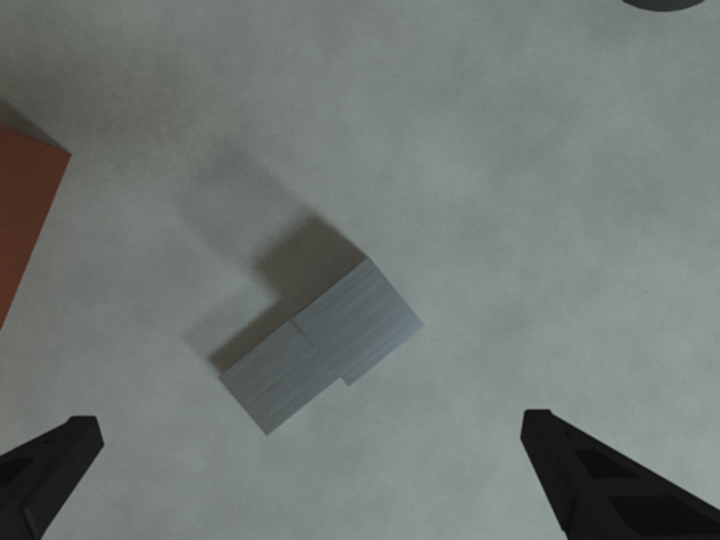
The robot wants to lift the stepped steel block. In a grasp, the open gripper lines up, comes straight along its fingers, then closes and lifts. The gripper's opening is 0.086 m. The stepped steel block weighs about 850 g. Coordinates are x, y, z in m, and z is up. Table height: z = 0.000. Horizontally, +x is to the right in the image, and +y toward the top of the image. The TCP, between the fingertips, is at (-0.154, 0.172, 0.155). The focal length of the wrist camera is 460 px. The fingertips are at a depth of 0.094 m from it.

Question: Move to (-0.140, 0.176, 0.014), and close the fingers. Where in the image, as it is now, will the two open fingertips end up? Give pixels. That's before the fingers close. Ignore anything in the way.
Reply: (283, 312) and (450, 309)

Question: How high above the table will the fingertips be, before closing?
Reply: 0.014 m

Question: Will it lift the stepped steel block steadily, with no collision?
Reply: Yes

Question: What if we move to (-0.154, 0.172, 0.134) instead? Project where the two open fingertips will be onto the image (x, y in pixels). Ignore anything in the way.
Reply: (148, 397) and (491, 392)
